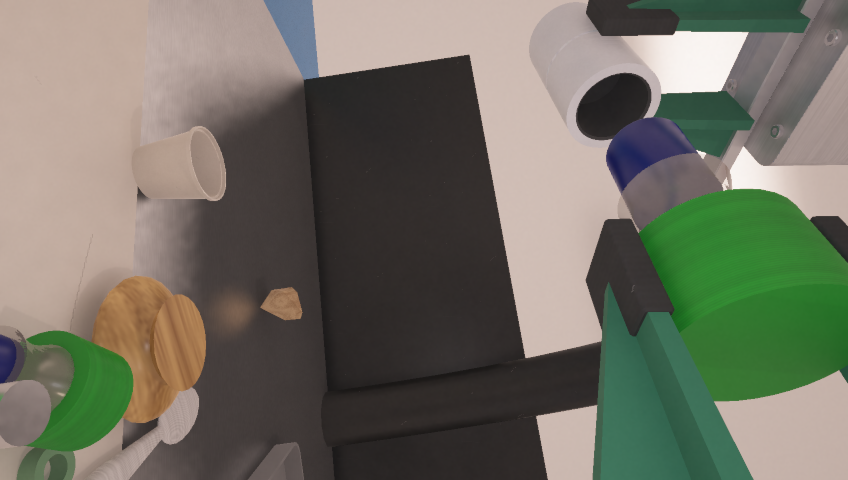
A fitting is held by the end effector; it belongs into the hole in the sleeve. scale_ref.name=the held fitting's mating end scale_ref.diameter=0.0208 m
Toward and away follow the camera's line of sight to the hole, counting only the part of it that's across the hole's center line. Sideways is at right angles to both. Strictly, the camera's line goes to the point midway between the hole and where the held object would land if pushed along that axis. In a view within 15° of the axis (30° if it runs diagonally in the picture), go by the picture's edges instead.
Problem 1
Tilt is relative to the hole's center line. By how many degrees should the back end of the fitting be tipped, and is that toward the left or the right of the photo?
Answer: 2.4°, toward the right.
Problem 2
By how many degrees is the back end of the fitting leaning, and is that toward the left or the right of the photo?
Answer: 2.4°, toward the left.
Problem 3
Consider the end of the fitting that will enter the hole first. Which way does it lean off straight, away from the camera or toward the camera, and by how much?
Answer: Away from the camera, 4.3°
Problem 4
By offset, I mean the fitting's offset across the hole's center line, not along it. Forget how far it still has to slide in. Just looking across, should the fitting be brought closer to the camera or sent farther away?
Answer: farther away
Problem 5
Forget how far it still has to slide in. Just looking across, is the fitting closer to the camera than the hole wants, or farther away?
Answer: closer
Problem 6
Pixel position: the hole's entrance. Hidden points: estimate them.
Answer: (613,108)
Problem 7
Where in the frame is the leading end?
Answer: (642,148)
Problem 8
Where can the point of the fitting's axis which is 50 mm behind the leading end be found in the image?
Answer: (722,280)
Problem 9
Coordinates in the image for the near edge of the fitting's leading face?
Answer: (626,125)
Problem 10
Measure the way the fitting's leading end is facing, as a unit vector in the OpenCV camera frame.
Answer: [0.00, -0.69, 0.73]
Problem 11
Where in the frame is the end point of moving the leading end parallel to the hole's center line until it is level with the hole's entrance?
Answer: (612,105)
